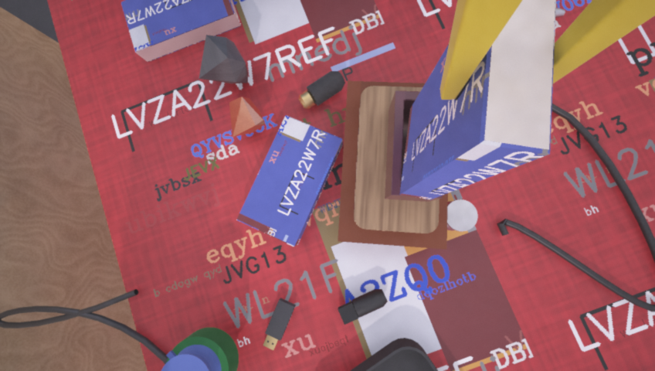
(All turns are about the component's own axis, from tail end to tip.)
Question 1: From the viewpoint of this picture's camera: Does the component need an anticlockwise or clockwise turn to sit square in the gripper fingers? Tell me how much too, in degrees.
Anticlockwise, 10 deg
